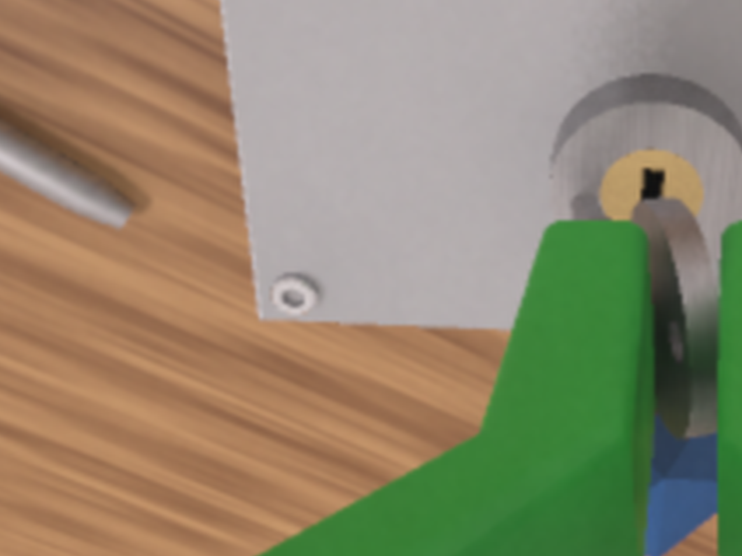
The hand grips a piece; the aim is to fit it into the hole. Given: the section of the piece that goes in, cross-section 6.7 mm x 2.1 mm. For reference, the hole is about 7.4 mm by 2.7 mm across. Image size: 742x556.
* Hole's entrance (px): (652, 194)
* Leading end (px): (580, 208)
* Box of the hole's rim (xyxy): [639, 168, 665, 220]
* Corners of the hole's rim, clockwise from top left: (642, 168), (665, 169), (660, 220), (639, 219)
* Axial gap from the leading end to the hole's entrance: 2.6 mm
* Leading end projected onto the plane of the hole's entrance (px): (580, 198)
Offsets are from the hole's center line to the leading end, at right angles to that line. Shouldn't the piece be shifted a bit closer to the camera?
Yes
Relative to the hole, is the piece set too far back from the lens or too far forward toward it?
Too far back from the lens, 0.8 mm.
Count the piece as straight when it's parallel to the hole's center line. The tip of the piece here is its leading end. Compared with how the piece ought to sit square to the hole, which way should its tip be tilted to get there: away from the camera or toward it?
Toward it
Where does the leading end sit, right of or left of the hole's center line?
Left
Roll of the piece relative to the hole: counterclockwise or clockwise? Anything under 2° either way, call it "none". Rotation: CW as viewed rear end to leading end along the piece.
Counterclockwise
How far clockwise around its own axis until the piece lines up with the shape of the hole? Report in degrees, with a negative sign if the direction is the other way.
+6
